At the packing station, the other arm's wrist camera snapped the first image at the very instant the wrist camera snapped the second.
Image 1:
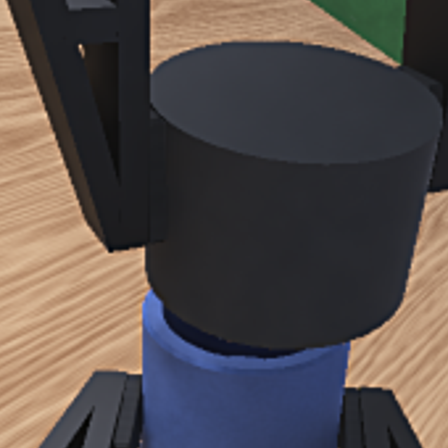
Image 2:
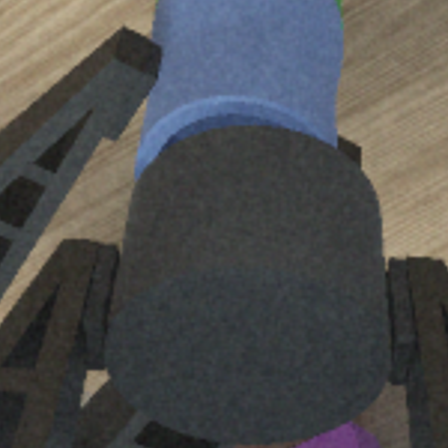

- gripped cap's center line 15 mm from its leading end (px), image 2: x=251, y=300
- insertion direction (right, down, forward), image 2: [0.01, -0.65, 0.76]
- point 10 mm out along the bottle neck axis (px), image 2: x=233, y=227
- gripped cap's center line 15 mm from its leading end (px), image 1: x=287, y=172
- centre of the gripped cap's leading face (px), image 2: x=255, y=220
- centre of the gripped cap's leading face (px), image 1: x=276, y=269
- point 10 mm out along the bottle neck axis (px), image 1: x=252, y=245
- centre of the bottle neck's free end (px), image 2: x=236, y=181
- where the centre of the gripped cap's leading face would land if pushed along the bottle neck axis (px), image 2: x=257, y=190
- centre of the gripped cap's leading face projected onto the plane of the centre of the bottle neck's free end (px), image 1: x=272, y=308

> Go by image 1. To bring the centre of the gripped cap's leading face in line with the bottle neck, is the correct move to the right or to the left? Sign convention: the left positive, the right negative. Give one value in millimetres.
3.4

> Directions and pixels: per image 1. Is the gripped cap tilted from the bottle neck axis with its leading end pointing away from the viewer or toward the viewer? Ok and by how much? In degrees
away, 2.4°

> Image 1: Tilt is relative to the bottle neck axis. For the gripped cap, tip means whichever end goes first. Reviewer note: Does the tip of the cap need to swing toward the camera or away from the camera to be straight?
The tip needs to swing 2.4° toward the camera.
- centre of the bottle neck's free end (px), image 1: x=248, y=307
